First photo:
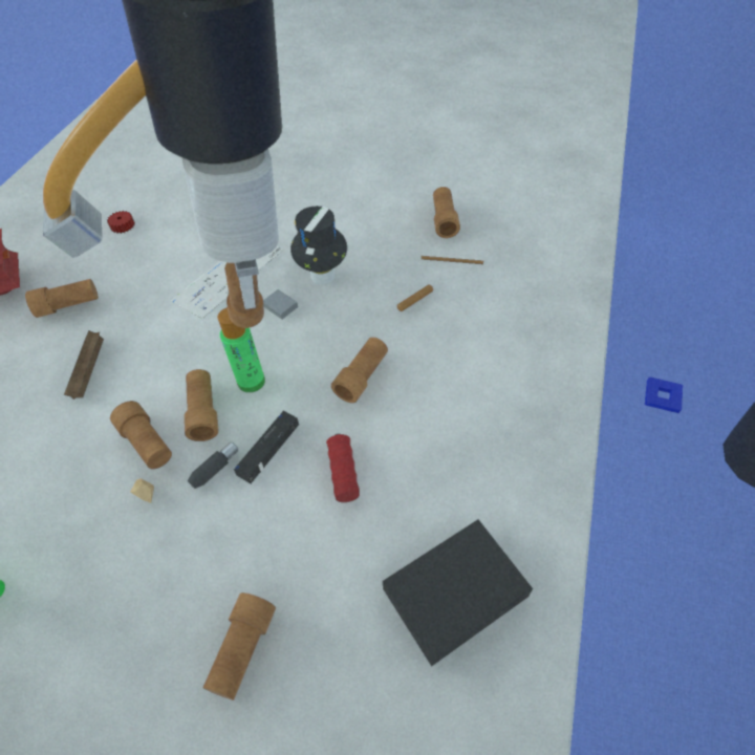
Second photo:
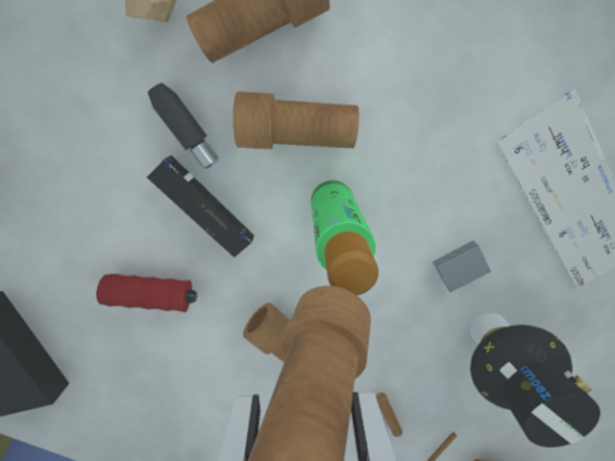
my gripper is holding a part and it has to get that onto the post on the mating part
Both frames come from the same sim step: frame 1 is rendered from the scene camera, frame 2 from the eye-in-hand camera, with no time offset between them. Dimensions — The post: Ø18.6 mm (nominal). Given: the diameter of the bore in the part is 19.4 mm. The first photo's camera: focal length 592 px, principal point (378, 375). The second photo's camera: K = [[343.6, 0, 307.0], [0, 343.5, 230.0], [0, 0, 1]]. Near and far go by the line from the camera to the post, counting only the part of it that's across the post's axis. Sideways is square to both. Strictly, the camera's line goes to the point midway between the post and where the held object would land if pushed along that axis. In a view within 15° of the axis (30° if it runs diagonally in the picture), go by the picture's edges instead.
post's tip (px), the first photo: (228, 313)
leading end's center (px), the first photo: (246, 312)
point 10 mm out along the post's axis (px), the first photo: (225, 304)
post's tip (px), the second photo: (353, 277)
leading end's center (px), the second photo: (332, 316)
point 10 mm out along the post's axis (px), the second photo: (358, 292)
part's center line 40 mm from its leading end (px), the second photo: (307, 419)
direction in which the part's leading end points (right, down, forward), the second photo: [0.23, -0.46, 0.86]
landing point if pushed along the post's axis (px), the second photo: (331, 310)
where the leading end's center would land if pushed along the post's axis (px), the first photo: (247, 316)

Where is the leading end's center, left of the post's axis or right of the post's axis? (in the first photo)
right

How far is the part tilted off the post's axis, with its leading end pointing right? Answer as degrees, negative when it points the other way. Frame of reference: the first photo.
-4

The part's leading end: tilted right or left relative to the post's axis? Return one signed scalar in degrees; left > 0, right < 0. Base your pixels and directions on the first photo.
4

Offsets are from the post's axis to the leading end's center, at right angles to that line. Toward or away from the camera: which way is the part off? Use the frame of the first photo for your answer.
Toward the camera

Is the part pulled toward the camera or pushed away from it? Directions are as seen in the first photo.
pulled

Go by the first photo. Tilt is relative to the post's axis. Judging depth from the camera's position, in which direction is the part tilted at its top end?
Toward the camera's position

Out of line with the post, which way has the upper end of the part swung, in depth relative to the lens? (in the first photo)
Toward the lens

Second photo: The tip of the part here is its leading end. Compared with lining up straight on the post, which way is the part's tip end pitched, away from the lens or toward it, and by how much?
Toward the lens, 2°
